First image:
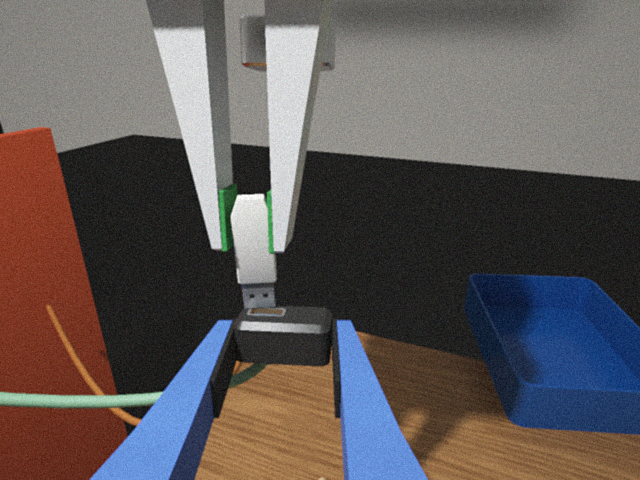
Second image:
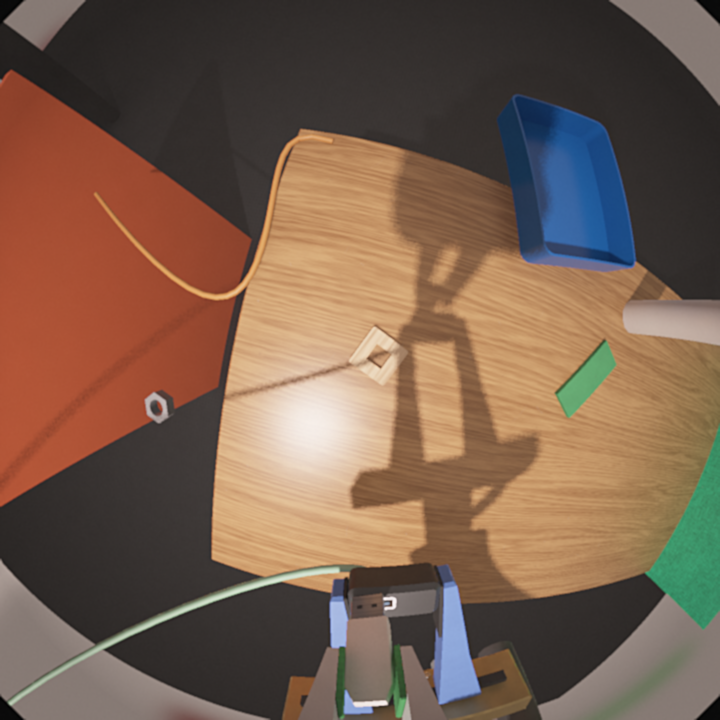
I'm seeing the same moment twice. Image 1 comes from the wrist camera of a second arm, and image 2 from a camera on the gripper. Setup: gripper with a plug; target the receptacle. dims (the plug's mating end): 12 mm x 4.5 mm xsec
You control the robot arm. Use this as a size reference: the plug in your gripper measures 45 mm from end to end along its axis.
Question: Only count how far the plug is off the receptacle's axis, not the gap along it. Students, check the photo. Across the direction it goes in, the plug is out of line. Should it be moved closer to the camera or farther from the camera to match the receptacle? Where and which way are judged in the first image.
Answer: Closer

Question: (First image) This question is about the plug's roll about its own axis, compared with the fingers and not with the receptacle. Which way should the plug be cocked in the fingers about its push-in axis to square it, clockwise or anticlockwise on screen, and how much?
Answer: clockwise, 11°

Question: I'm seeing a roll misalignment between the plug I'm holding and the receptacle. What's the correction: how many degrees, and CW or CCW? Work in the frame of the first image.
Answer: 9° CW

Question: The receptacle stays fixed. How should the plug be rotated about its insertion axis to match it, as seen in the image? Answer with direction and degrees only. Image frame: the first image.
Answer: clockwise 9 degrees

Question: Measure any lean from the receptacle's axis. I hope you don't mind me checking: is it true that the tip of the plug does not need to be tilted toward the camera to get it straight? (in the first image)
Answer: No

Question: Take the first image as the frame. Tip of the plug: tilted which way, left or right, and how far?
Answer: 2° to the right

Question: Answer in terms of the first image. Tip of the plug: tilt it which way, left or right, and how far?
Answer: 2° to the left

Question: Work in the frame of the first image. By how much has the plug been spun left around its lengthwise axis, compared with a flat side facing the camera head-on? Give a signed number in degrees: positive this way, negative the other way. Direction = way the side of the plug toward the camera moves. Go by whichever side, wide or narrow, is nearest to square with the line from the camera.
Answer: 6
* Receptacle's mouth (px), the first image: (266, 311)
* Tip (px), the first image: (260, 304)
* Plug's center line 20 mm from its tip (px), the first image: (256, 260)
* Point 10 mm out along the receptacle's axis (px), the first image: (265, 287)
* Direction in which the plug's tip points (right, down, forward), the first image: [0.02, 0.90, 0.44]
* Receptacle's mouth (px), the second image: (377, 604)
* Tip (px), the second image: (367, 598)
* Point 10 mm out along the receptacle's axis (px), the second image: (378, 621)
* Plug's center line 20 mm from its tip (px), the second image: (368, 640)
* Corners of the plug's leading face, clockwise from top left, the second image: (351, 596), (382, 592), (384, 599), (353, 602)
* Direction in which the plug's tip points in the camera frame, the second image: [0.00, -0.15, 0.99]
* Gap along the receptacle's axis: 0.6 mm
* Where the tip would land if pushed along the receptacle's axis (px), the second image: (367, 597)
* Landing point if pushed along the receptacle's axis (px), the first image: (260, 306)
